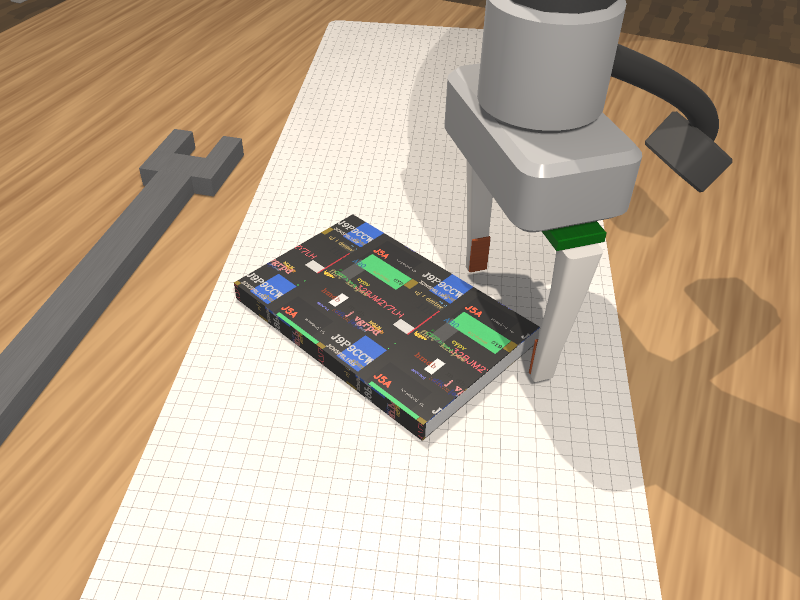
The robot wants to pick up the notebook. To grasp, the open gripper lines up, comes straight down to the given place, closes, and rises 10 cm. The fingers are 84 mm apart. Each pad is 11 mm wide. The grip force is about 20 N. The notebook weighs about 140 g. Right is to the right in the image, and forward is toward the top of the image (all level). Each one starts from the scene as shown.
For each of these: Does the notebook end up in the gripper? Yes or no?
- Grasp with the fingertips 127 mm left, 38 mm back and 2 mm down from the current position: No
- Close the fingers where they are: No
